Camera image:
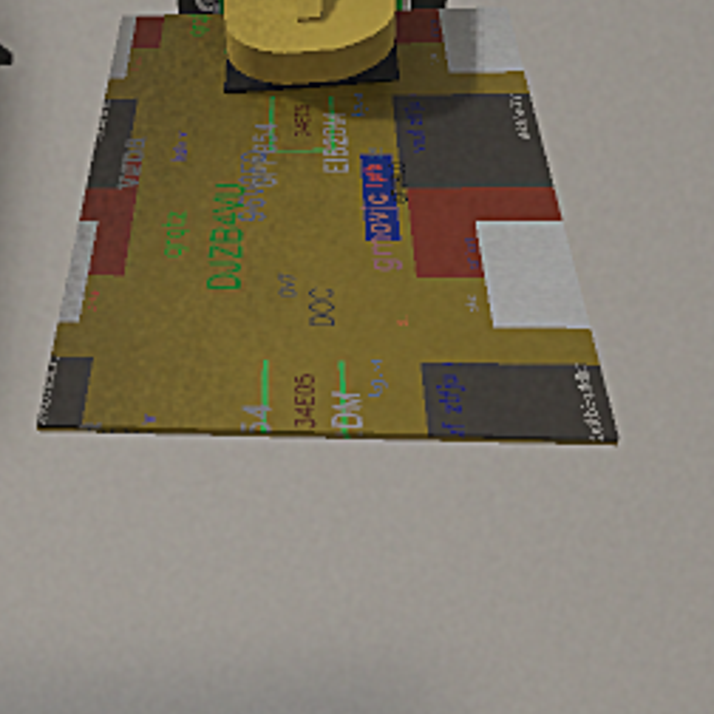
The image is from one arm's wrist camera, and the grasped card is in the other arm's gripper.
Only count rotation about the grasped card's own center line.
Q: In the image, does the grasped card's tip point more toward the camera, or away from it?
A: toward

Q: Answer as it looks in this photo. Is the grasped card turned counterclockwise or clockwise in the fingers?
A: clockwise
